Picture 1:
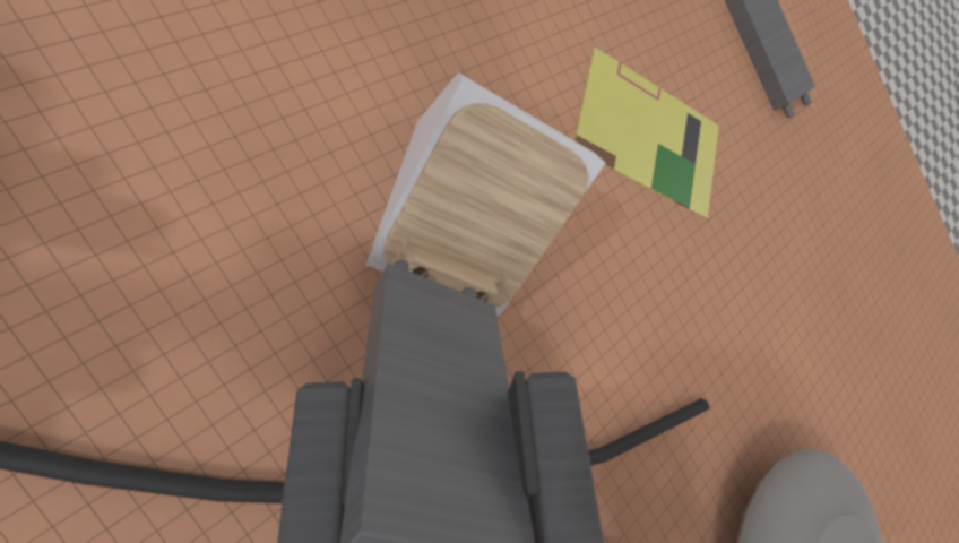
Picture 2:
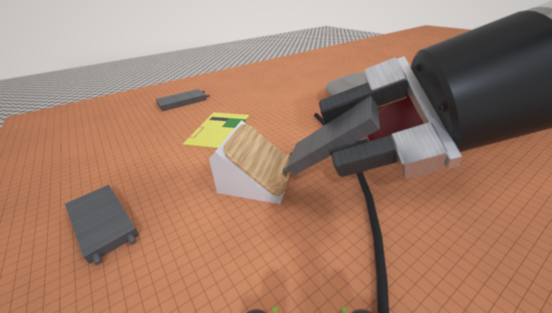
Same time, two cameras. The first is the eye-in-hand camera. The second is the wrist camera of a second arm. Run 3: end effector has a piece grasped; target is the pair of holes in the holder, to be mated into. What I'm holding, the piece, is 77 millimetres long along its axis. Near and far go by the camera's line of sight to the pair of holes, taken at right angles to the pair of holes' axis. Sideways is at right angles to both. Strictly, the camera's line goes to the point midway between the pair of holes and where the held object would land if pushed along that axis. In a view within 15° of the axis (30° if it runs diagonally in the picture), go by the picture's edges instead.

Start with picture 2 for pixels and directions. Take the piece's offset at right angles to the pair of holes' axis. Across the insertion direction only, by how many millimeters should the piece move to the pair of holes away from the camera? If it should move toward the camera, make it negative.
+11 mm

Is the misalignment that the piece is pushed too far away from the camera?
No

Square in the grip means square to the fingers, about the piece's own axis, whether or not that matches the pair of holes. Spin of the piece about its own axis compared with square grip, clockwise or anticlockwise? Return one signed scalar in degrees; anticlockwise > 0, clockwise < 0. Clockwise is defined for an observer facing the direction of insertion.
-29

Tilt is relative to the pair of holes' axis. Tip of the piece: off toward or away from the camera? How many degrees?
Toward, 2°

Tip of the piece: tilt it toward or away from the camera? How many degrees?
Away, 2°
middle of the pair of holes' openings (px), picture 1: (451, 286)
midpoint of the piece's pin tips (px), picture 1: (436, 278)
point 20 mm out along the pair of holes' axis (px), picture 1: (458, 324)
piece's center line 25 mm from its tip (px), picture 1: (437, 340)
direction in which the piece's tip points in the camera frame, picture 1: [-0.09, -0.61, 0.79]
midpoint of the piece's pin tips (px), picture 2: (287, 162)
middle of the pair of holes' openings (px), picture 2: (288, 166)
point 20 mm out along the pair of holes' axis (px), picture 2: (303, 154)
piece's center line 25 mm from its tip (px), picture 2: (311, 148)
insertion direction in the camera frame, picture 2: [-0.61, 0.53, 0.59]
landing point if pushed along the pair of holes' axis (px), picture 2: (280, 168)
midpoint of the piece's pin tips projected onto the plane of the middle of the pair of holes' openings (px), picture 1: (433, 262)
